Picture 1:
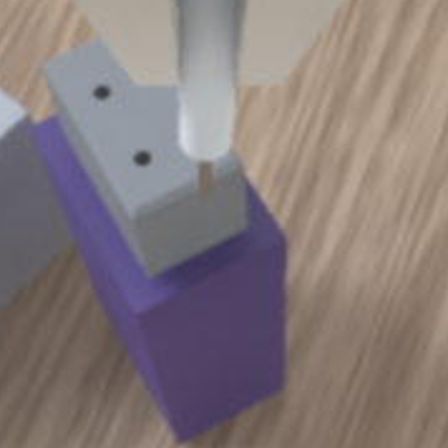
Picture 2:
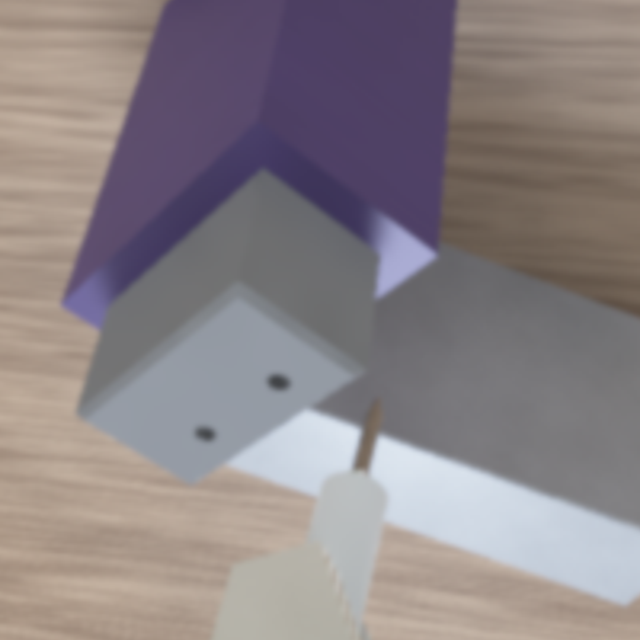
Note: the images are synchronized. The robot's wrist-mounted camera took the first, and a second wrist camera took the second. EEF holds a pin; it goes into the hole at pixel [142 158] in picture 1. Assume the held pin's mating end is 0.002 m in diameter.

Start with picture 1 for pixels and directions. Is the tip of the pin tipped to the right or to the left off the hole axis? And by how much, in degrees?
left, 5.4°
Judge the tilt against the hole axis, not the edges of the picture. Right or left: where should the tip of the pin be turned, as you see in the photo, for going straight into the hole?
right
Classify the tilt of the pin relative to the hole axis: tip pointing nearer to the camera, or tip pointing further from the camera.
nearer
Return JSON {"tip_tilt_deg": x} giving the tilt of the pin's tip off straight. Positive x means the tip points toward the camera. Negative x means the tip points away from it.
{"tip_tilt_deg": 3.1}
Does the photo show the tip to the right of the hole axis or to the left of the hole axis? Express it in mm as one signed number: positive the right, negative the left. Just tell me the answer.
9
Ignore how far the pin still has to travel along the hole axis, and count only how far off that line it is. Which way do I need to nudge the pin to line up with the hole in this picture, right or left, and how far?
Left, 9 mm
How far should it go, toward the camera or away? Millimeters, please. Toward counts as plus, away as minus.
-21 mm
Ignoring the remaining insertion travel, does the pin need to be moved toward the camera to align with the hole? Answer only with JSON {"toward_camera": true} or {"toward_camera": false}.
{"toward_camera": false}
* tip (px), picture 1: (204, 200)
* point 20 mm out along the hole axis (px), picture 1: (125, 86)
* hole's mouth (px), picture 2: (278, 382)
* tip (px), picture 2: (378, 397)
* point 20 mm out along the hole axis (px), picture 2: (257, 503)
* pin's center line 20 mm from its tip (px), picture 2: (344, 536)
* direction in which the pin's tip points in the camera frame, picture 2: [0.29, -0.70, 0.65]
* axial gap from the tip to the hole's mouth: 17 mm
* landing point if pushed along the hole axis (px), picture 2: (390, 291)
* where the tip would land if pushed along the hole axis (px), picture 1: (211, 253)
